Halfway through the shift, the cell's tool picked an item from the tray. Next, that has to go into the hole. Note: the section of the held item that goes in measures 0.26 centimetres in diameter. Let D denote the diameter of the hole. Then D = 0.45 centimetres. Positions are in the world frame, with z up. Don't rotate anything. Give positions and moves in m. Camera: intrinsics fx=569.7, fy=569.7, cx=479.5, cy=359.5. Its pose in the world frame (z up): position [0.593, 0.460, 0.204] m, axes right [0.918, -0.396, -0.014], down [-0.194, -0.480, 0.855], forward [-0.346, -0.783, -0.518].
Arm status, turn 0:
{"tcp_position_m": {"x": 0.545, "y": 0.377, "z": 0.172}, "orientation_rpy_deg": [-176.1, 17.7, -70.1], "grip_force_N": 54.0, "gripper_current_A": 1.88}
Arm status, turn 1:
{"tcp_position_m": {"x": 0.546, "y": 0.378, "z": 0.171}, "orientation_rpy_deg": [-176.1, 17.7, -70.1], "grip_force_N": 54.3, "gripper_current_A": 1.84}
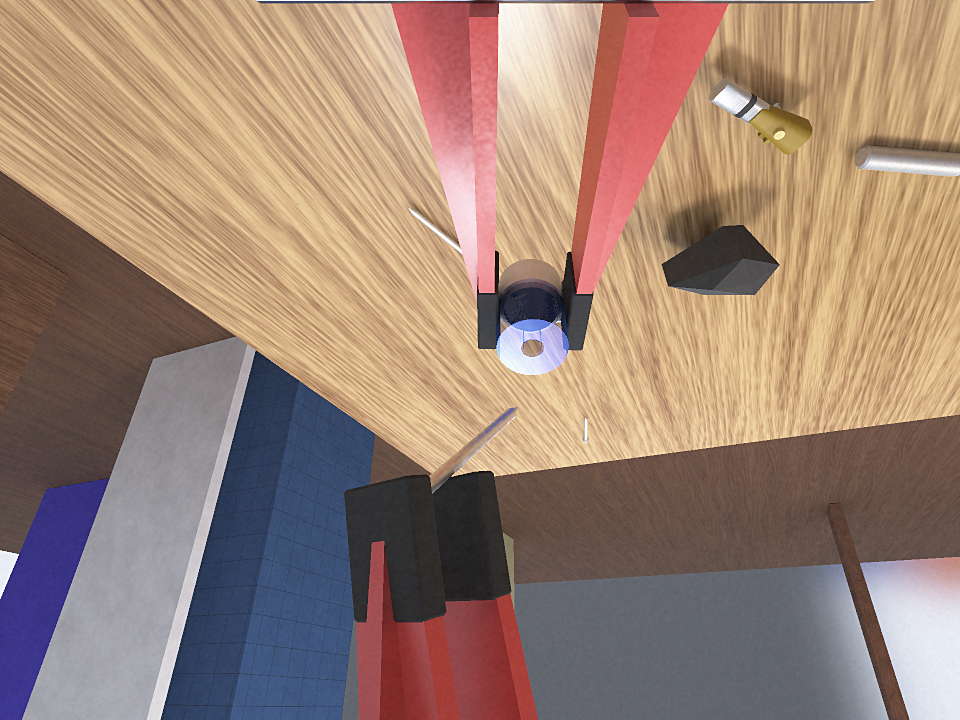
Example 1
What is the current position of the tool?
{"x": 0.546, "y": 0.378, "z": 0.171}

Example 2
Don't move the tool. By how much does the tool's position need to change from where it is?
{"x": 0.000, "y": 0.000, "z": 0.000}
